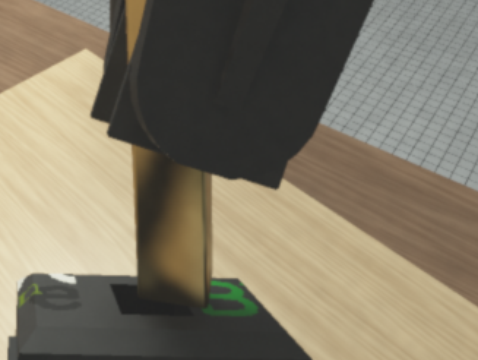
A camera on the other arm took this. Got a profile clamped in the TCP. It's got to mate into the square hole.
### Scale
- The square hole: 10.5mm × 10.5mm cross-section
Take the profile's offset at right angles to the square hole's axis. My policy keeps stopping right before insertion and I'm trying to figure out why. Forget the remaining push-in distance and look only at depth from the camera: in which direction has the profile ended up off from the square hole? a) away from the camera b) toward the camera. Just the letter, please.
a
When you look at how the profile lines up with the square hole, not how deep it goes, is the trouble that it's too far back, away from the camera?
Yes
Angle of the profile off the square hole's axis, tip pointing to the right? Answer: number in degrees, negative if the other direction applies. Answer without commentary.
3
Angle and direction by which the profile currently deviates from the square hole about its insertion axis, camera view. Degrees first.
22° clockwise
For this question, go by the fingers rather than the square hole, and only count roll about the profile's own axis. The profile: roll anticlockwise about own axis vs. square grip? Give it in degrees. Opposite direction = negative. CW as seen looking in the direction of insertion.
-23
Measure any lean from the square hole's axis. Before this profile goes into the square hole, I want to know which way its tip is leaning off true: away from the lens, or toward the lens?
Away from the lens
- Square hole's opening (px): (149, 299)
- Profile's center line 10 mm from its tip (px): (174, 223)
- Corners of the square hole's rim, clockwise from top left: (109, 283), (174, 285), (194, 316), (121, 314)
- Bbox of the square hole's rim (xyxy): [109, 283, 194, 316]
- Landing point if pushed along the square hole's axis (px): (175, 299)
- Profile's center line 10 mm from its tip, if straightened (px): (178, 217)
